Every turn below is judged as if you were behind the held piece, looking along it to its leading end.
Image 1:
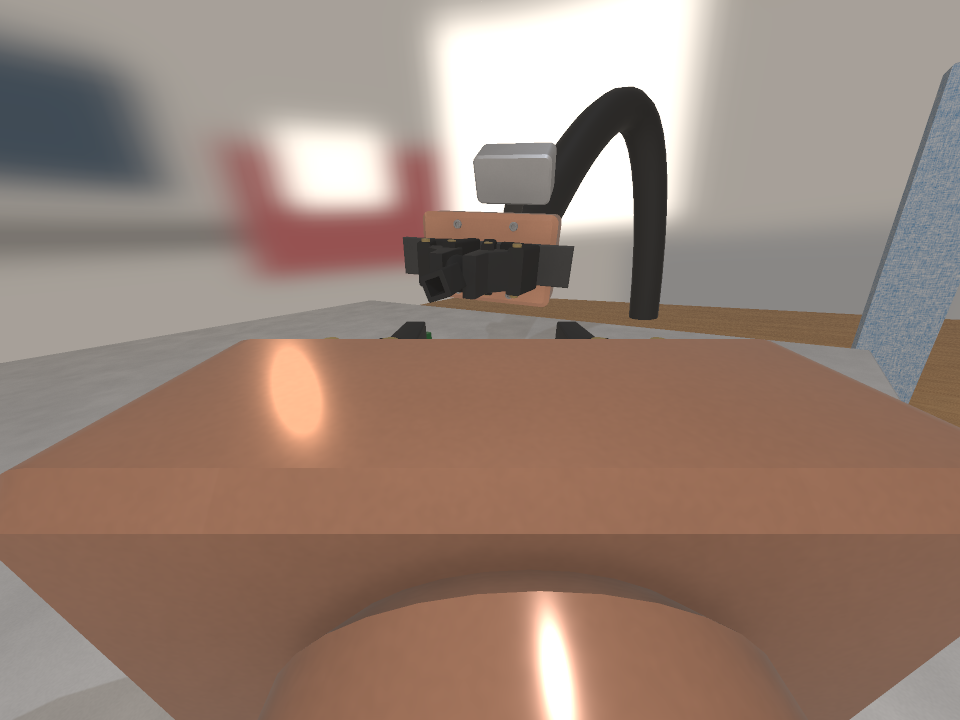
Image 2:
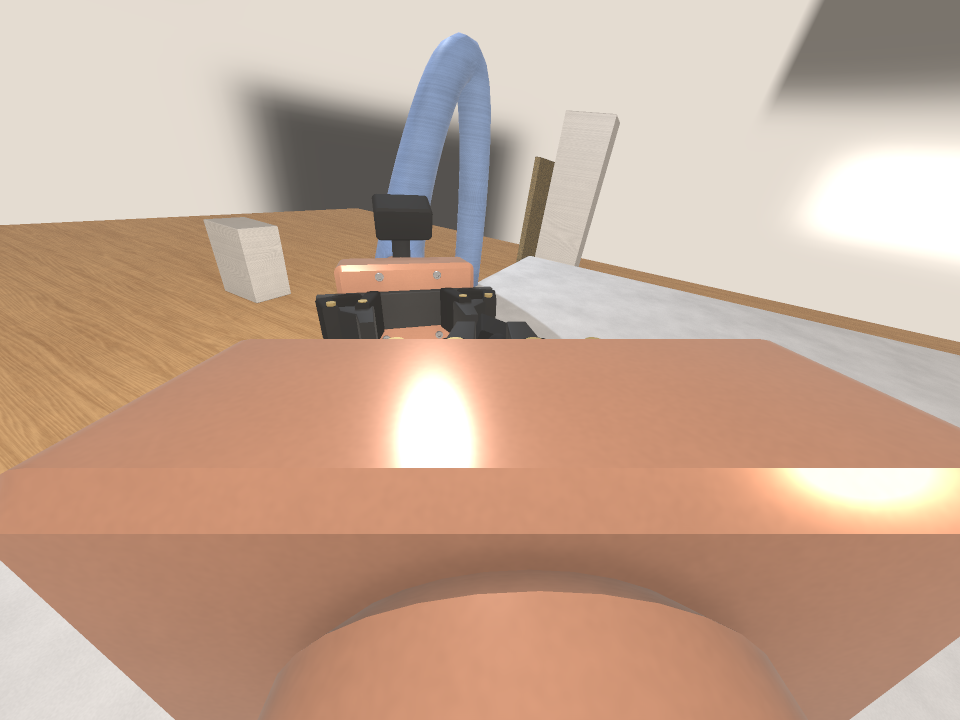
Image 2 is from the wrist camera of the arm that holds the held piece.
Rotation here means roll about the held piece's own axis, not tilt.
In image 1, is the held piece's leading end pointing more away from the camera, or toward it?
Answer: toward
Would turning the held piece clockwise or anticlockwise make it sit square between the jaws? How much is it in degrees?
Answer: anticlockwise, 21.6°
